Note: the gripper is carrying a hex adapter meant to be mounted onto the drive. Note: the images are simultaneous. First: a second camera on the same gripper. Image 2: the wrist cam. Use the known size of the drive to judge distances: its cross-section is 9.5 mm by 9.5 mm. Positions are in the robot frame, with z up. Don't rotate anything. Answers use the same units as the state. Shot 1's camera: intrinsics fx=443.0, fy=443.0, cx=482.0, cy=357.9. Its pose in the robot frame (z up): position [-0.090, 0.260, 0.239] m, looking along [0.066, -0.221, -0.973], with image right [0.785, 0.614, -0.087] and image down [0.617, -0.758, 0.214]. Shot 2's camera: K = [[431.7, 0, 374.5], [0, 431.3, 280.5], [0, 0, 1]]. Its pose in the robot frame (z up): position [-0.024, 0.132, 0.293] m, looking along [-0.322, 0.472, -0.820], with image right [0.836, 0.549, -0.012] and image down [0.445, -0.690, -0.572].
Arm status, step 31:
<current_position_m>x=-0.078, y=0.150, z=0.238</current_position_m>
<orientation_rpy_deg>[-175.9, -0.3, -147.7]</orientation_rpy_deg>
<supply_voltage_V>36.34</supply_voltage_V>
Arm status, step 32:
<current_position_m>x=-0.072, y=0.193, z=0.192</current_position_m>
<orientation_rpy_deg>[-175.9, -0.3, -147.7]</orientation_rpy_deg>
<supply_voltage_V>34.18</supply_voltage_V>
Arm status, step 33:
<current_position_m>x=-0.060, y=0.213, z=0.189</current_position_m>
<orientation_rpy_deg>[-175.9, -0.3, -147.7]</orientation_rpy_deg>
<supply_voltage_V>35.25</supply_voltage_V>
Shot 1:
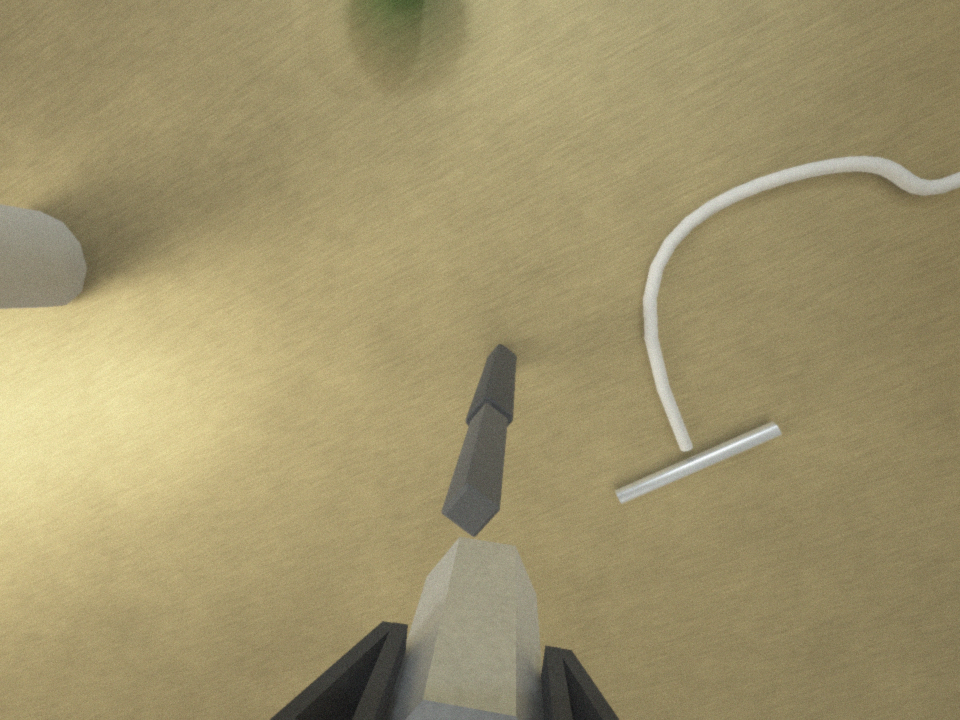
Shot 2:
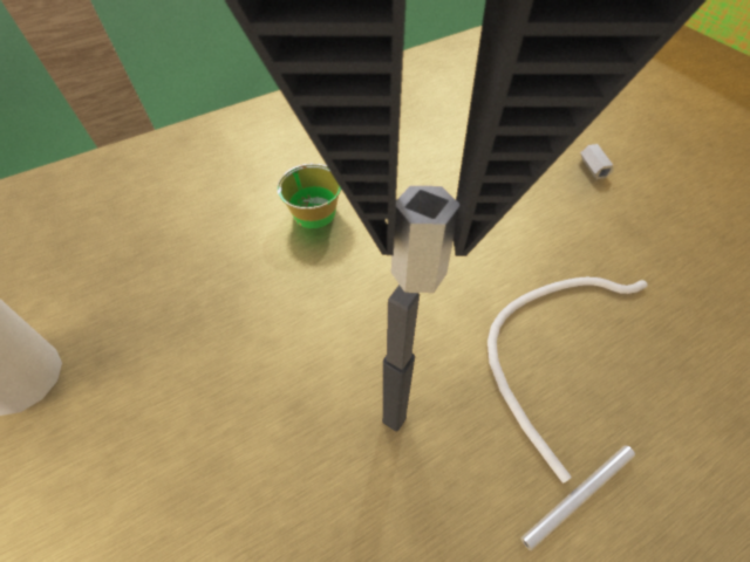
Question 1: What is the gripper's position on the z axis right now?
0.189
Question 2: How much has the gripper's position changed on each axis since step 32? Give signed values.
x=0.012, y=0.020, z=-0.003
